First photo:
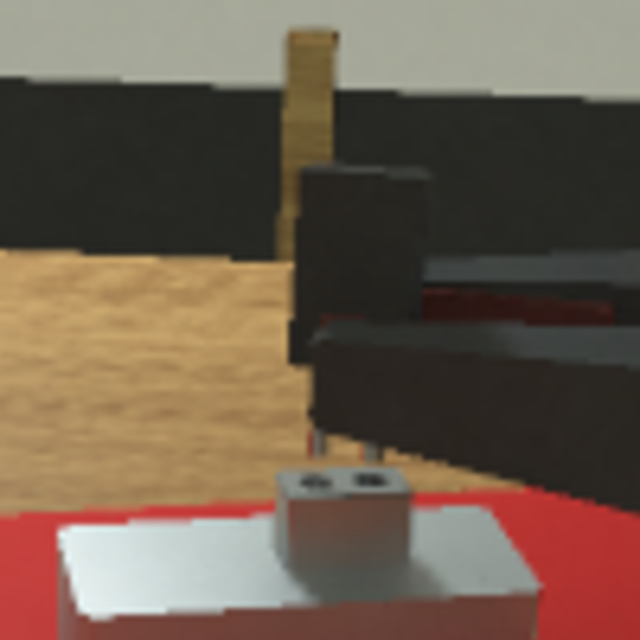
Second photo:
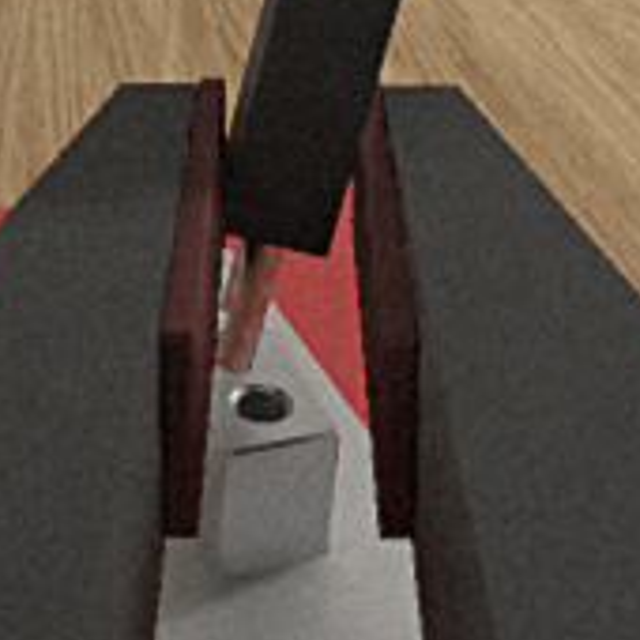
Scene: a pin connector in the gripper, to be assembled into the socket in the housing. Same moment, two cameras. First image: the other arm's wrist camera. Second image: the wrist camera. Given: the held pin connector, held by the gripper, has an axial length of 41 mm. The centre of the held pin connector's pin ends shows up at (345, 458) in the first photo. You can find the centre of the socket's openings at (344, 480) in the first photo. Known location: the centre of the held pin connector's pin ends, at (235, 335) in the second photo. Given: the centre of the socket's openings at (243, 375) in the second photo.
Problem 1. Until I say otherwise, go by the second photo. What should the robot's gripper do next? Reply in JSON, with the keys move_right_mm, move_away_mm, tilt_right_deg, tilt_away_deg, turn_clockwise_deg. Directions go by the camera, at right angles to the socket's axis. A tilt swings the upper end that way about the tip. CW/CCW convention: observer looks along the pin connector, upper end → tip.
{"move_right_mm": 1.0, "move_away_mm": 0.3, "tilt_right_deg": -9, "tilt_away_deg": 0, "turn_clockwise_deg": -24}
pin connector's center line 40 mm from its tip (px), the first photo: (365, 175)
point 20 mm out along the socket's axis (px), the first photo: (350, 348)
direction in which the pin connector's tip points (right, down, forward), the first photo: [-0.05, 0.96, 0.29]
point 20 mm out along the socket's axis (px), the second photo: (262, 162)
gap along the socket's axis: 3.9 mm
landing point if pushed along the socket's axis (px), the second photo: (232, 376)
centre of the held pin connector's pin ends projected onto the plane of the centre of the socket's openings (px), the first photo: (344, 483)
